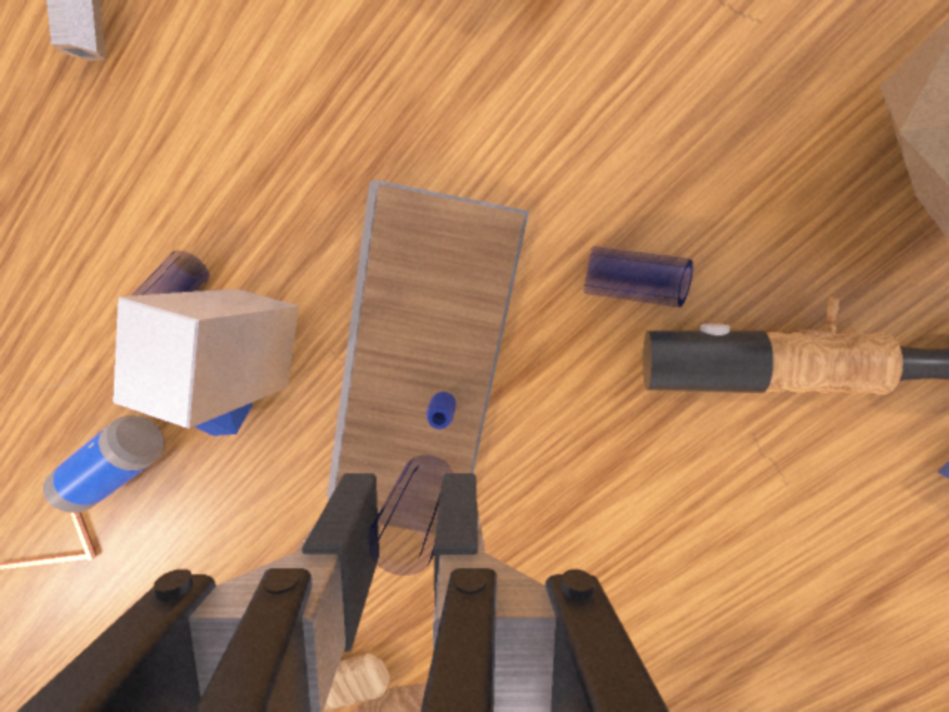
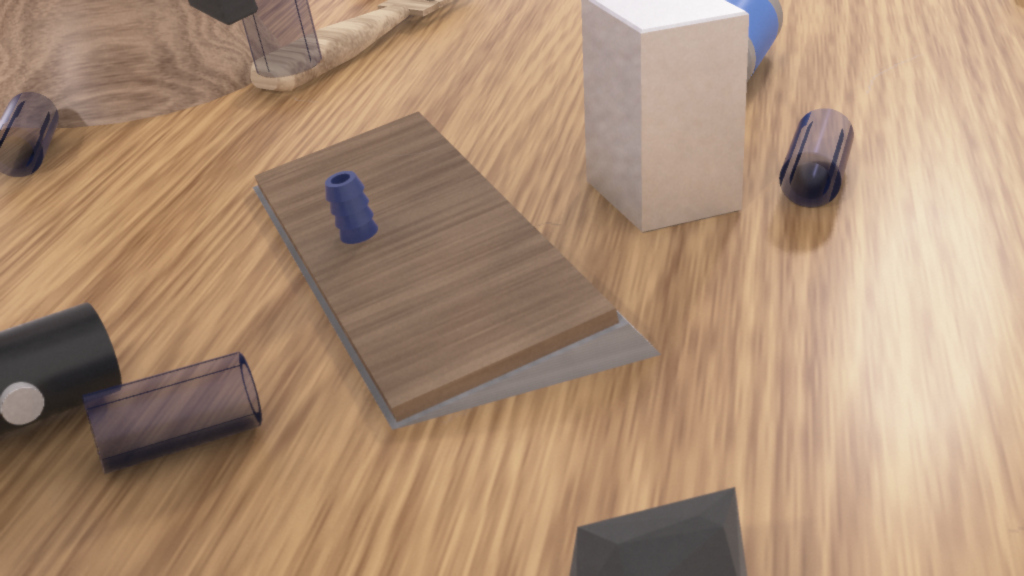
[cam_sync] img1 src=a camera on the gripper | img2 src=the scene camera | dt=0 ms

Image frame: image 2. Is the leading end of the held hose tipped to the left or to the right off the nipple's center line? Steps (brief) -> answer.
Leading end at [289, 65]
10 mm back along its center line: [277, 18]
If it were straight, that would be at [273, 20]
The difference has a component of 3.7 px to the right
At about 4.97 px/mm, that's 3.7 / 4.97 = 0.7 mm
Its back end leans asin(0.7 / 10) = 4° that way, so its leading end points to the left
=> Left

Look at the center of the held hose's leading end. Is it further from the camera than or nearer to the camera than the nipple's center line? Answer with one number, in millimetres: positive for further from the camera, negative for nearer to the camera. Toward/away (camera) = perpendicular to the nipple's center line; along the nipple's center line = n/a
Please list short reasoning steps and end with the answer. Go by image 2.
Image 2: leading end at [289, 65], nipple at [340, 178]
Image 1: leading end at [428, 479], nipple at [438, 418]
Let g be the gap along the axis, d the offset away from image 2's camera, and s the offset to the right in image 2
s ≈ -2.1 mm
In image 2 it looks 25.4 mm out along the axis: 0.9 g + 0.43 d = 25.4
In image 1 it looks 15.3 mm out along the axis: 0.37 g + 0.93 d - 0.03 s = 15.3
Solving: g = 25.2 mm, d = 6.4 mm
=> +6.4
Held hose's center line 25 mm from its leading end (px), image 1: [403, 538]
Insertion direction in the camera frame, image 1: [0.03, -0.22, 0.97]
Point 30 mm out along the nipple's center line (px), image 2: [295, 50]
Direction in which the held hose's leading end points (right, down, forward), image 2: [0.16, 0.85, 0.51]
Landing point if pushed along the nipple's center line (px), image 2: [326, 169]
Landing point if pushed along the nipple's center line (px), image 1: [439, 439]

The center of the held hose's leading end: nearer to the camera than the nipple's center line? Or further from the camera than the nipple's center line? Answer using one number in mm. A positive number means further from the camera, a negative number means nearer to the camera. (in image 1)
+6.6

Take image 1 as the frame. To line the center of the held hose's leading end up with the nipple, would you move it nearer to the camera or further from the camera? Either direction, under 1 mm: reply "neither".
Nearer
